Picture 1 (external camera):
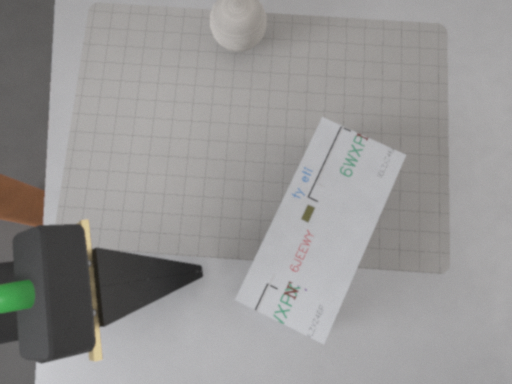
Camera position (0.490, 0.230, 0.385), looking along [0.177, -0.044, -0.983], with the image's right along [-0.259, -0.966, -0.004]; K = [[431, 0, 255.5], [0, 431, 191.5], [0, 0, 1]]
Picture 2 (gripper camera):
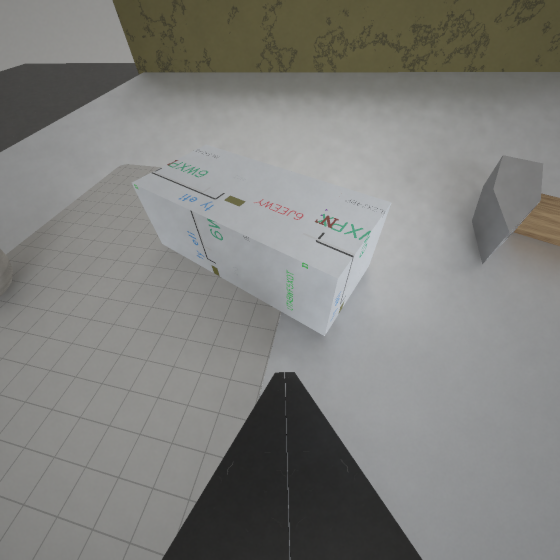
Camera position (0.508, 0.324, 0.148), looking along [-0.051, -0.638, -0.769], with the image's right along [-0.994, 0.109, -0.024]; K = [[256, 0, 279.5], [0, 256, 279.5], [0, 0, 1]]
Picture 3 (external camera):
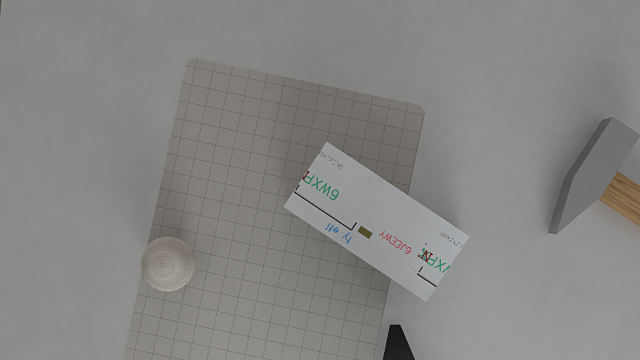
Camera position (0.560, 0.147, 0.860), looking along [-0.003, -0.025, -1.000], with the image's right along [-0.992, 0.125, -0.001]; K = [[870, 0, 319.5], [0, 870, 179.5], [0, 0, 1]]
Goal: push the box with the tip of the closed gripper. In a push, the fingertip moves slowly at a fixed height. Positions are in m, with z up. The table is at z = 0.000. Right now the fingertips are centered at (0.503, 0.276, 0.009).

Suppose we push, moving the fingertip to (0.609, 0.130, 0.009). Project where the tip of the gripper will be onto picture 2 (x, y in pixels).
(145, 224)

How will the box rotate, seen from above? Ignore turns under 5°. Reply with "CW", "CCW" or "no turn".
no turn

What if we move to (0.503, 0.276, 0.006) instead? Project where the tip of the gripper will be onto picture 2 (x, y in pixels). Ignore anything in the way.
(284, 378)

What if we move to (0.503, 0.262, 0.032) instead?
(281, 332)

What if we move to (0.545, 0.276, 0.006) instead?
(208, 387)
